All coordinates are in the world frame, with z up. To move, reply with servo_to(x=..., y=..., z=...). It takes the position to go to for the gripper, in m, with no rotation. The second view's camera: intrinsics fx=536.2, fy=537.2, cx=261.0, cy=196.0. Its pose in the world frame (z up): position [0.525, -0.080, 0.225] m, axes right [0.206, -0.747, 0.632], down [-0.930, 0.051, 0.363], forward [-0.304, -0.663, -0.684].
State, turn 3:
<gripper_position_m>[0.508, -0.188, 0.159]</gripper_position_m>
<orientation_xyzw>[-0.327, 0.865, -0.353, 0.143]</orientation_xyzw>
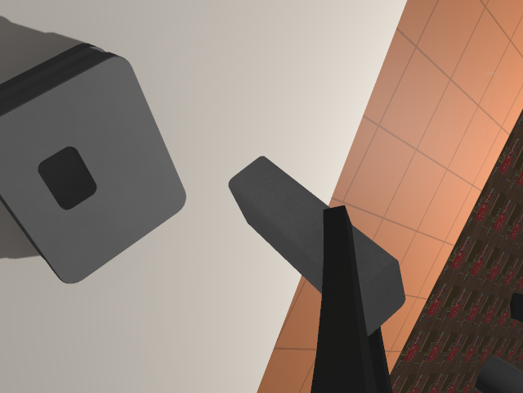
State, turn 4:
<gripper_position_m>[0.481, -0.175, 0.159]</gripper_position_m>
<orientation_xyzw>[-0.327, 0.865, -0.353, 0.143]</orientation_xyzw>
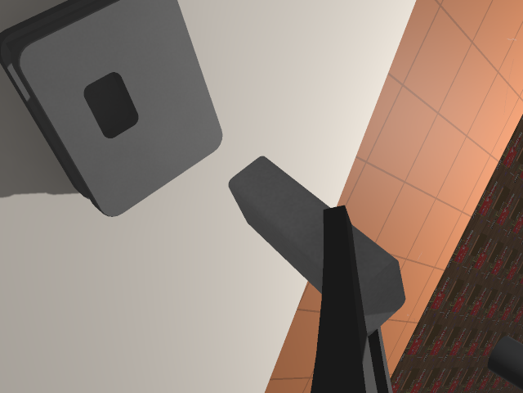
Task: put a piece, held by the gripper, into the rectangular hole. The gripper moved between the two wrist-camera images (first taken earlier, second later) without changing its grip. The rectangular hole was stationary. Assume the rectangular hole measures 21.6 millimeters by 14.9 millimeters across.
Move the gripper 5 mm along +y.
servo_to(x=0.481, y=-0.170, z=0.159)
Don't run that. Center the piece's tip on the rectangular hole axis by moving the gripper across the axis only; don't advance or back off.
servo_to(x=0.484, y=-0.171, z=0.159)
